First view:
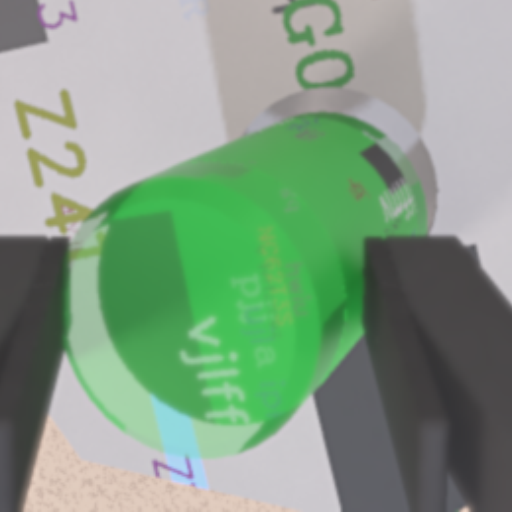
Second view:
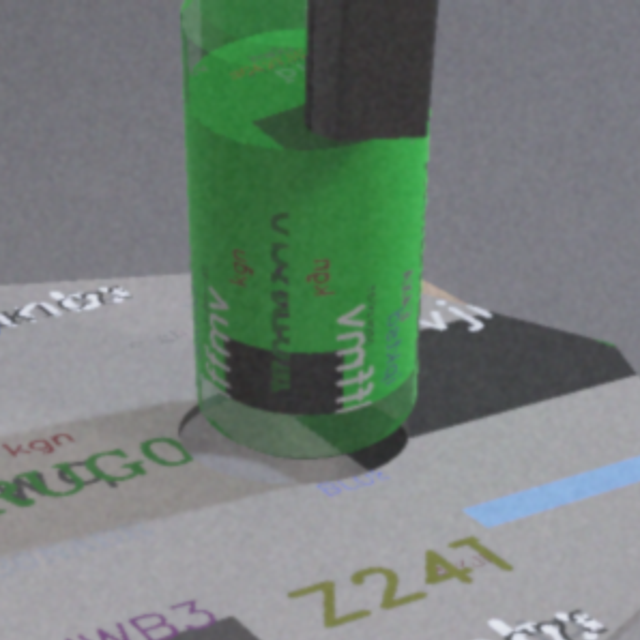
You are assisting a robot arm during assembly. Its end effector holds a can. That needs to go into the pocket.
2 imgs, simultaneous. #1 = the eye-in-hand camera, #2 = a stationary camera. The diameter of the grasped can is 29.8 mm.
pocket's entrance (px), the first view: (331, 190)
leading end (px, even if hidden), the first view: (330, 209)
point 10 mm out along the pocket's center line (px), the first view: (325, 209)
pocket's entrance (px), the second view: (293, 430)
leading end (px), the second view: (305, 400)
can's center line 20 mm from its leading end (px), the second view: (306, 277)
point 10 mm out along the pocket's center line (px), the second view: (294, 363)
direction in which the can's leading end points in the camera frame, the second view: [0.05, 0.74, 0.67]
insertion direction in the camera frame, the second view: [0.03, 0.86, 0.50]
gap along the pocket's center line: 4 mm
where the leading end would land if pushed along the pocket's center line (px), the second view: (305, 428)
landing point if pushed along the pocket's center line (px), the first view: (332, 202)
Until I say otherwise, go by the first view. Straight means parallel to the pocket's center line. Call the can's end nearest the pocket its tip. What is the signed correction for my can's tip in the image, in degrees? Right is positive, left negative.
-11.7°
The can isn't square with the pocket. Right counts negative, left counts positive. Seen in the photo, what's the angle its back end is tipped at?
11.7°
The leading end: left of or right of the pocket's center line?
right
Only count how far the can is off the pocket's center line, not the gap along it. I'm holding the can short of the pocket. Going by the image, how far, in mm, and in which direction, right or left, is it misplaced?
1 mm, right
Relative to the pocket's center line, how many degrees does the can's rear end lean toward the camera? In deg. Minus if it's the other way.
+1.3
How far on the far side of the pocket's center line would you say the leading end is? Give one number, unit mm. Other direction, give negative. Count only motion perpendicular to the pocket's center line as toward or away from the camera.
+2
